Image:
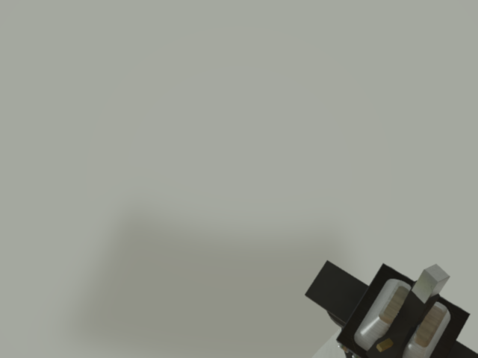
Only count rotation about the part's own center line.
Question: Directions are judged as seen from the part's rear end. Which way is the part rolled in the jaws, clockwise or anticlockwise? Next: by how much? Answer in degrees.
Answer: 23 degrees anticlockwise
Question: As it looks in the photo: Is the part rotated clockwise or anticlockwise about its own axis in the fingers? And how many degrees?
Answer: 23 degrees clockwise
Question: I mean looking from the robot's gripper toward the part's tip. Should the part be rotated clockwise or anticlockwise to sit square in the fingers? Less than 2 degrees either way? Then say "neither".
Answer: clockwise
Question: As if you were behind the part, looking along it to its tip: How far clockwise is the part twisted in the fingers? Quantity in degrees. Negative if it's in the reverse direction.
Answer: -23
